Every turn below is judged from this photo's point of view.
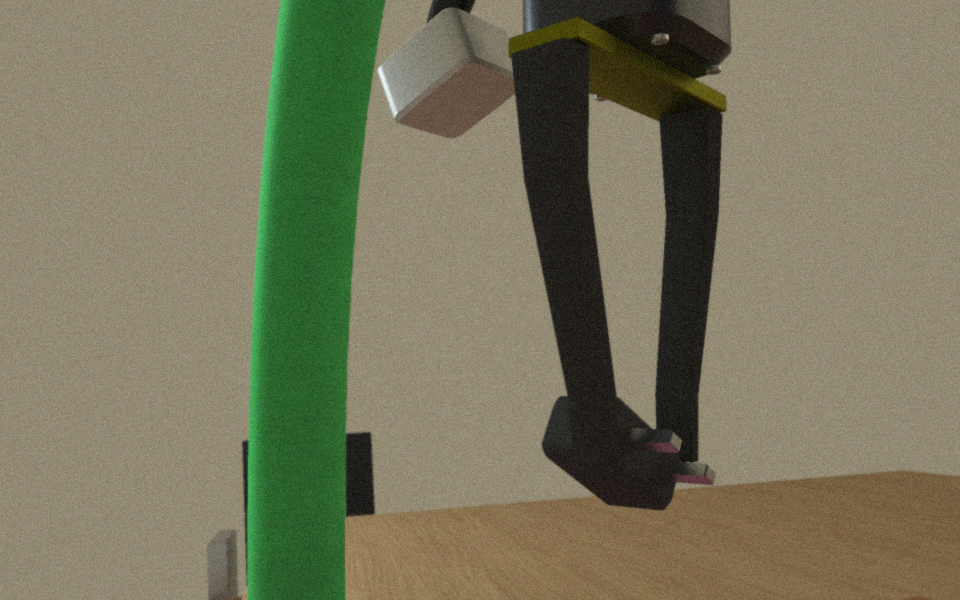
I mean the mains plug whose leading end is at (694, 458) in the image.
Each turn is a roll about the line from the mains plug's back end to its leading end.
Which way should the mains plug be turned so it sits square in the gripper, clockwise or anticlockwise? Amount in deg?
Anticlockwise, 29 degrees

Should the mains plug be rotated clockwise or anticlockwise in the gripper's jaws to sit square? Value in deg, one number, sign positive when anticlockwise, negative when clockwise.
+29
